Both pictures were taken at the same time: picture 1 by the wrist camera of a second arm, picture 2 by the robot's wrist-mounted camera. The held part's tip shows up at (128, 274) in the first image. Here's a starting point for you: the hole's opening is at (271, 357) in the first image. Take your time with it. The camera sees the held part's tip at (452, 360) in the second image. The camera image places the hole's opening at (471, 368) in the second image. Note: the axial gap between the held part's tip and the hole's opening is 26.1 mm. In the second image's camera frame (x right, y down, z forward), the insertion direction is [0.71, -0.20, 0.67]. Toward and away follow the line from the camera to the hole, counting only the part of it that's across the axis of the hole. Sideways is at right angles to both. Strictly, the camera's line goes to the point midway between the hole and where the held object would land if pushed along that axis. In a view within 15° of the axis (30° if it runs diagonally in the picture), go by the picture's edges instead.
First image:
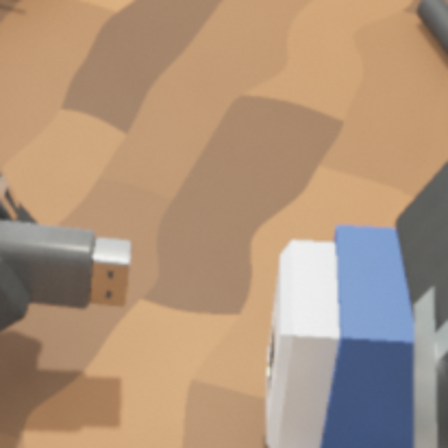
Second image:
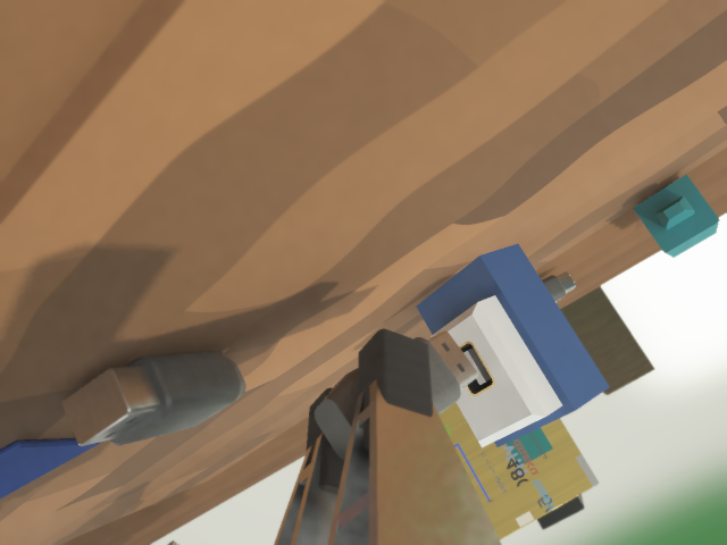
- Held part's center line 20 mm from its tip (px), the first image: (19, 262)
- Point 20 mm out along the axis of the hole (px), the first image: (154, 349)
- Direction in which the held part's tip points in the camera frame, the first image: [0.99, 0.11, 0.01]
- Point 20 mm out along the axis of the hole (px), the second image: (415, 396)
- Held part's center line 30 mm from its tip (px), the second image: (340, 427)
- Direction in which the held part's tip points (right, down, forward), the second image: [0.68, -0.26, 0.68]
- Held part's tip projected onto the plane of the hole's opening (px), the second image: (527, 325)
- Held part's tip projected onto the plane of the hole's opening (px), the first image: (271, 283)
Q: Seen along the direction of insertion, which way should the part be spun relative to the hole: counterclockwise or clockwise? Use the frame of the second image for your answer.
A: It should be spun clockwise.
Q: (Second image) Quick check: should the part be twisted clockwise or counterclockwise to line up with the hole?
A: clockwise
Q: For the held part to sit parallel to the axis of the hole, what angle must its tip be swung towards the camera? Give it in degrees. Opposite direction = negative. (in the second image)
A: 0
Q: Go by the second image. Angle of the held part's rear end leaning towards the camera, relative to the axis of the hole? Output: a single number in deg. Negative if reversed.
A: 0
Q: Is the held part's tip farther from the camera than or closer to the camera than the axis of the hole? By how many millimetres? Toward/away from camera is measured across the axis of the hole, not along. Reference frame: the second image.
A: Closer, 20.1 mm
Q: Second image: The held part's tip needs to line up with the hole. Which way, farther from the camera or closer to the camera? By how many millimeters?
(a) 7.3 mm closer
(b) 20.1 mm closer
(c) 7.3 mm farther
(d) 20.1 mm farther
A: d
